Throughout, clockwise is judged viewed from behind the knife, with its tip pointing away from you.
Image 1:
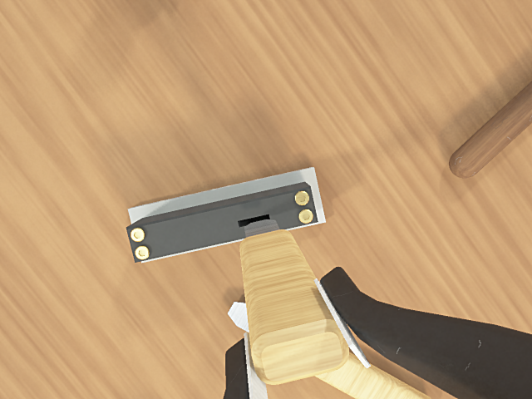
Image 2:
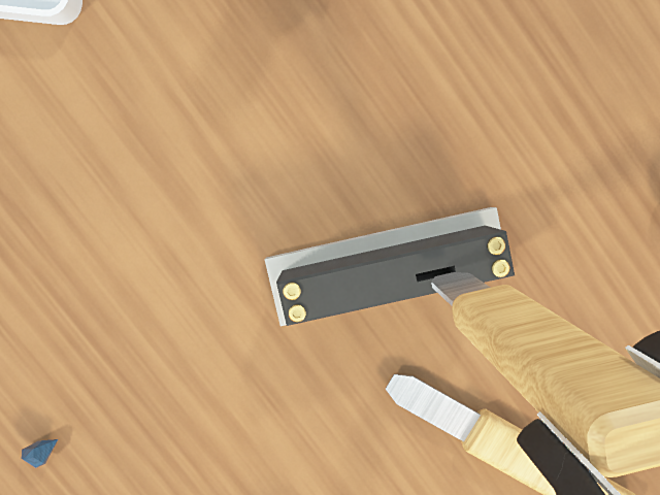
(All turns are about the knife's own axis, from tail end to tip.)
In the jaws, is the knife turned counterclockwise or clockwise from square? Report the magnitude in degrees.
clockwise, 26°

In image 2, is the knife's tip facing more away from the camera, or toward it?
away

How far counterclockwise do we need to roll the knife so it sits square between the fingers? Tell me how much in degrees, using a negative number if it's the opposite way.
26
